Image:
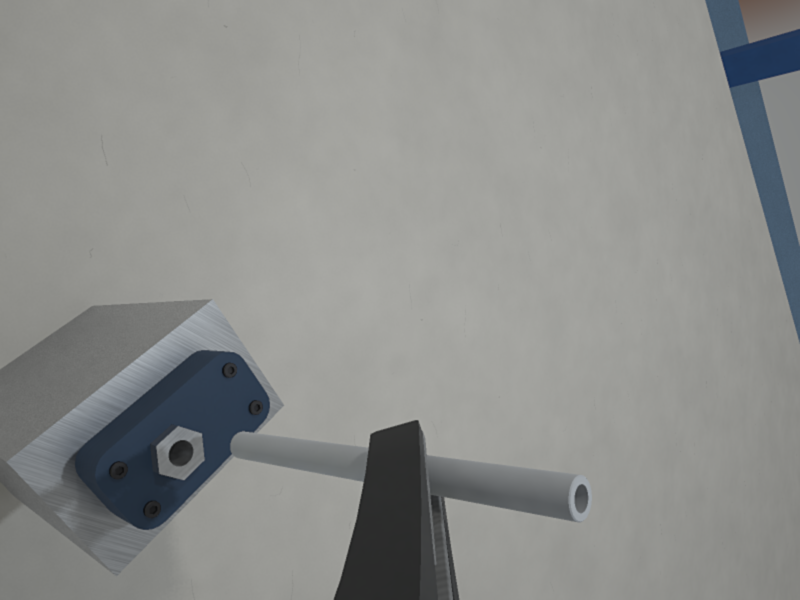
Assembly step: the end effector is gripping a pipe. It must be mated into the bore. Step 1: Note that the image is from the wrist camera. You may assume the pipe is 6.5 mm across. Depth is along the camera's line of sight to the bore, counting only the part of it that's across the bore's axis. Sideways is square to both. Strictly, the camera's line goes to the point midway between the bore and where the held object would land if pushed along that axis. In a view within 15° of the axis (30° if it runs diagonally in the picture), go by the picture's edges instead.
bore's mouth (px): x=181, y=453
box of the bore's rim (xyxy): [168, 440, 193, 466]
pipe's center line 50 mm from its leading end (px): x=383, y=467
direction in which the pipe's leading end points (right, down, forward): [-0.71, 0.09, 0.70]
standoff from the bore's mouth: 17 mm
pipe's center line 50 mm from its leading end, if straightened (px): x=382, y=483
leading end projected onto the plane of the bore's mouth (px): x=209, y=436
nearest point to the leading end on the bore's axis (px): x=213, y=463
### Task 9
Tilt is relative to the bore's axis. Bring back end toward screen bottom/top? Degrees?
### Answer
Toward screen bottom, 3°
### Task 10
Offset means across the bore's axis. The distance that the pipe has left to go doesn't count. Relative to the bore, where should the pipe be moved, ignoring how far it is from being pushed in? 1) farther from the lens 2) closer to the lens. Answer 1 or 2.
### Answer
2
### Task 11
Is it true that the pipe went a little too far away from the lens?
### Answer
Yes
